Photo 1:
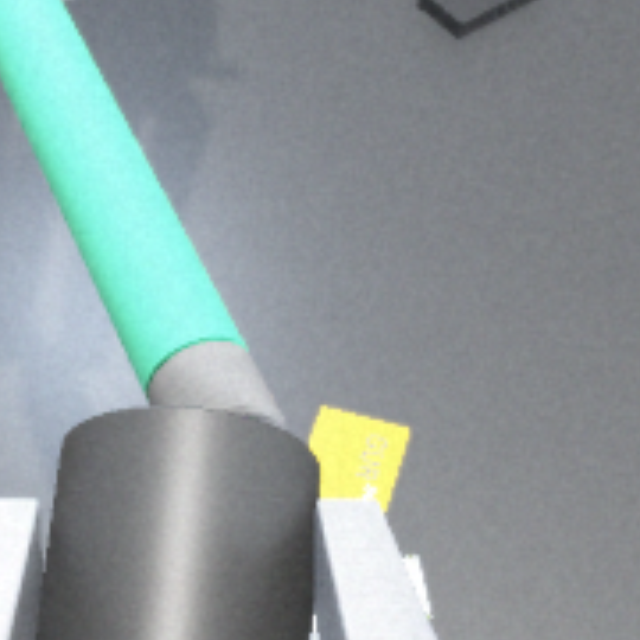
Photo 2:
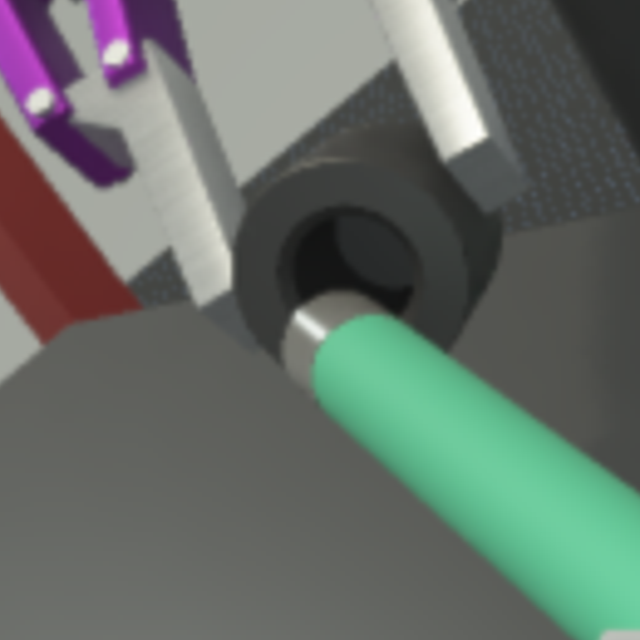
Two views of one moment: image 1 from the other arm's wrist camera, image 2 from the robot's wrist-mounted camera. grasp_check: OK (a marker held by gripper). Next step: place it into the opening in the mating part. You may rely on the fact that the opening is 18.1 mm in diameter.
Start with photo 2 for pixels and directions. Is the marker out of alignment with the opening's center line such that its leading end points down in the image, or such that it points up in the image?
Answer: Up

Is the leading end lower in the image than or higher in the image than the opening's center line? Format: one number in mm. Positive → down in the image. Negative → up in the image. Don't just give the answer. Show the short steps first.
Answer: Leading end at (337, 346), opening at (350, 278)
Gap along the axis ≈ 4.9 mm
Pushed straight in, it lands at (344, 337)
Its miss has a component of 58.7 px down in the image
Scale that way ≈ 6.58 px/mm
Offset = 58.7 / 6.58 = 8.9 mm
Answer: +8.9
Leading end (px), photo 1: (234, 450)
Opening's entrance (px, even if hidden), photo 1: (191, 460)
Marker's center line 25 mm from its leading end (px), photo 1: (175, 331)
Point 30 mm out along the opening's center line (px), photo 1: (209, 269)
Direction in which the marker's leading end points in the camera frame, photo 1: [0.34, 0.73, -0.59]
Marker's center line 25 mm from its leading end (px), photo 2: (394, 392)
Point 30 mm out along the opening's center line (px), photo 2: (304, 330)
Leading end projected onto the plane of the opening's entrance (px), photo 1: (232, 482)

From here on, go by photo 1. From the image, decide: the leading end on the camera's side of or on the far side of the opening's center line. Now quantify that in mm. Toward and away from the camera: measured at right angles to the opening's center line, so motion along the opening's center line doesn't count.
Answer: 6.9 mm to the far side

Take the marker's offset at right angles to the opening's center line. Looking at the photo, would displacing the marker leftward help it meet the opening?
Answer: Yes

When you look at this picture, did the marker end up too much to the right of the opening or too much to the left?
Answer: right
